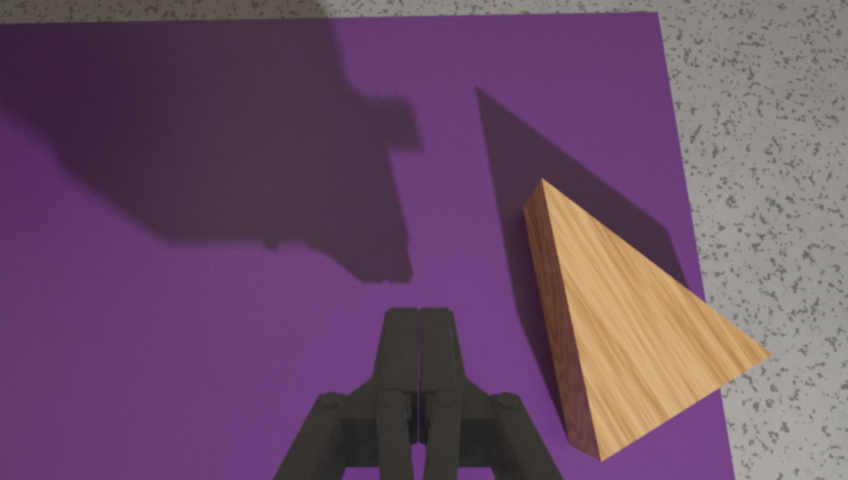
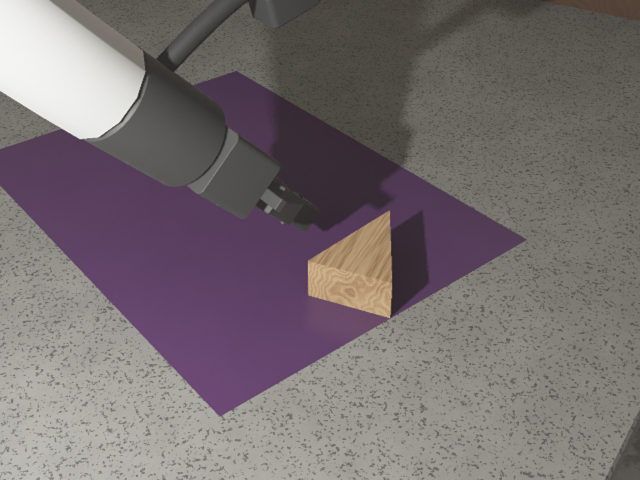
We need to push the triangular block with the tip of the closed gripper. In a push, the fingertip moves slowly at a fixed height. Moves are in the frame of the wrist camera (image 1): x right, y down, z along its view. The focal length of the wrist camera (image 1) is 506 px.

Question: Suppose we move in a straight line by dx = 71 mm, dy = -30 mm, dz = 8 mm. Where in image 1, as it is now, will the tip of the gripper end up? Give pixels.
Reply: (624, 240)

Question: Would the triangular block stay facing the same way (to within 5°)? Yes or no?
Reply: No
